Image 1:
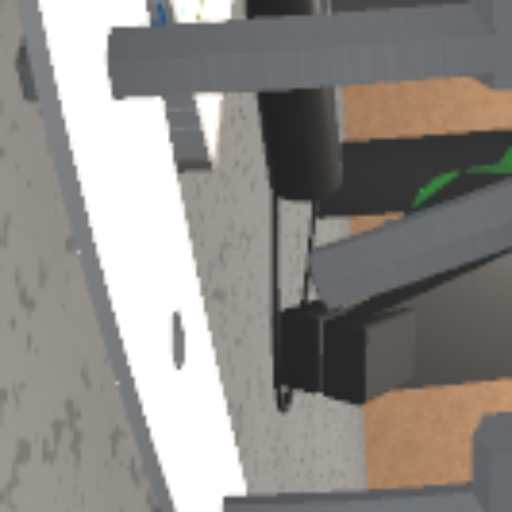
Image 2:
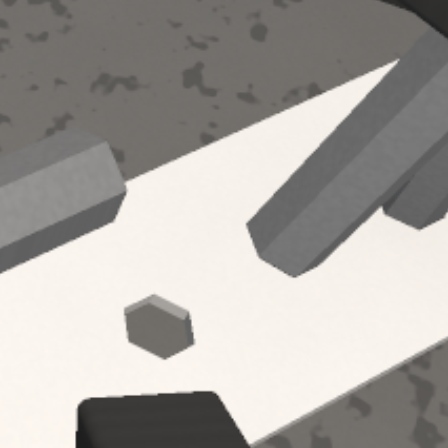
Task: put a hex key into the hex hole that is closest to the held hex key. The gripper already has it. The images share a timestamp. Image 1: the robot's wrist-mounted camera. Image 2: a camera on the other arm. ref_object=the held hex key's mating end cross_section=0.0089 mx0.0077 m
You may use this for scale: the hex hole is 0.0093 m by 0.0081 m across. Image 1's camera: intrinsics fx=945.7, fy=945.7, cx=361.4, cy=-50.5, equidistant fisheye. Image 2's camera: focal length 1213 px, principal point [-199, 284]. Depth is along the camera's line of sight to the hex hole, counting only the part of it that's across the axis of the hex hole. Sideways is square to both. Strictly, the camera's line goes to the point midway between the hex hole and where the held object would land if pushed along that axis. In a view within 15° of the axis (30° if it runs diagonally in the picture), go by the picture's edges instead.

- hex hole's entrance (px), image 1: [177, 340]
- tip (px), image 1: [317, 279]
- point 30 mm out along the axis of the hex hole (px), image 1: [405, 330]
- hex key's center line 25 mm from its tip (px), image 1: [498, 216]
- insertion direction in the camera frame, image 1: [-1.00, 0.07, 0.00]
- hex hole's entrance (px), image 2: [159, 326]
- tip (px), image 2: [278, 248]
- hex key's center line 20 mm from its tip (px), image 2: [406, 119]
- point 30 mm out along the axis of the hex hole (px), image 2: [244, 174]
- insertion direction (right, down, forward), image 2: [-0.04, 0.54, 0.84]
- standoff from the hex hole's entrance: 19.1 mm
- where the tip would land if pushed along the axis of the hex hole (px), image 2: [220, 336]
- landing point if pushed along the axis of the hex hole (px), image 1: [174, 285]

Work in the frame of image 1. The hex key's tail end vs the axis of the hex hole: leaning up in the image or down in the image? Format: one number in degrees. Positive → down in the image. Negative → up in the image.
-14

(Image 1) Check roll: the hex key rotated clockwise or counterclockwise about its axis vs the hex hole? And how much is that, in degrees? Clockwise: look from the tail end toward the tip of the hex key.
counterclockwise, 5 deg

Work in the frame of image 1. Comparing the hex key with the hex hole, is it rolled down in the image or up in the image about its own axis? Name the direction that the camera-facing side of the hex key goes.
down

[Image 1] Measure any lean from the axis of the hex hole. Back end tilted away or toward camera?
toward

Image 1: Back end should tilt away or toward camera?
away

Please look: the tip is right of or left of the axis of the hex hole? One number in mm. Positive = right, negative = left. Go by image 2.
6.8

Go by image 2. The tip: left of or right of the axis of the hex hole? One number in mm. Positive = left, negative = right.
-6.8
